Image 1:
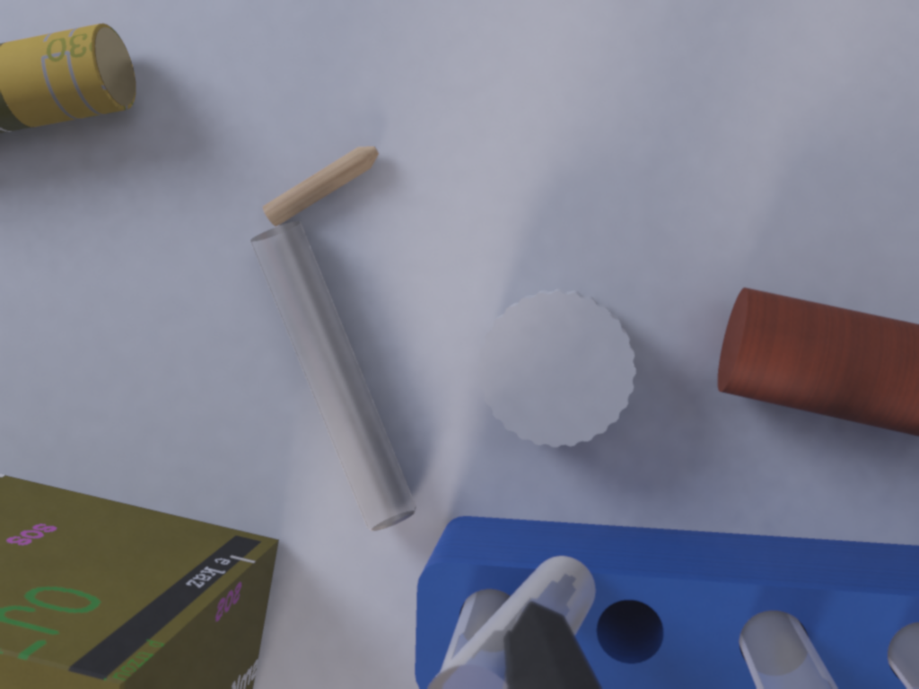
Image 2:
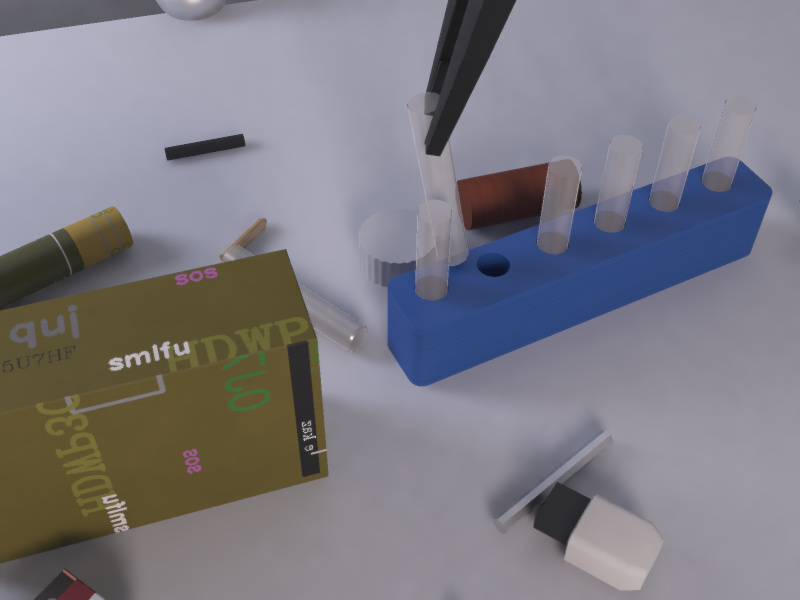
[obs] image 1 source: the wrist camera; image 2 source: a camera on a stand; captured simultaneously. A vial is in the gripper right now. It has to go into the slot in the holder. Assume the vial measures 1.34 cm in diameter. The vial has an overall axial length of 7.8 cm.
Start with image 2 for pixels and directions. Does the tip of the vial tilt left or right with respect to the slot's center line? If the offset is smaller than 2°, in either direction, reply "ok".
Right
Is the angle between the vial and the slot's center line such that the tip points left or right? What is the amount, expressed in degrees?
Right, 10°
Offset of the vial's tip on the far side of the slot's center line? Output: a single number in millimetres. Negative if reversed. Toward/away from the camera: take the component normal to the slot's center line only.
0.3
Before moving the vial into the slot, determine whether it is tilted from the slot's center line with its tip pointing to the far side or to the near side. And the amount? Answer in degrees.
Near side, 1°
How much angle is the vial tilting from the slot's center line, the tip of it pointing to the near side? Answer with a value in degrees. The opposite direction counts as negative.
1
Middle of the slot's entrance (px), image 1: [629, 631]
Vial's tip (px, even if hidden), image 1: [564, 587]
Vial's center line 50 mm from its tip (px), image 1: [515, 654]
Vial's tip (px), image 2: [453, 255]
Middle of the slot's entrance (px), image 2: [493, 264]
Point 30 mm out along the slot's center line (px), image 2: [498, 212]
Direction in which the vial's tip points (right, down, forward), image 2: [0.17, 0.69, 0.70]
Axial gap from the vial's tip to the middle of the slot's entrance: 3.0 mm
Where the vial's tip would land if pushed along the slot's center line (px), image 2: [452, 260]
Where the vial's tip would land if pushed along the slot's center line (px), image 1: [564, 582]
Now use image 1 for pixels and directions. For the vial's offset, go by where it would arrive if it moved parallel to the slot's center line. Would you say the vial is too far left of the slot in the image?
Yes
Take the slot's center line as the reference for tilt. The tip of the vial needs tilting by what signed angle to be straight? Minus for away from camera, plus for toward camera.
+7°
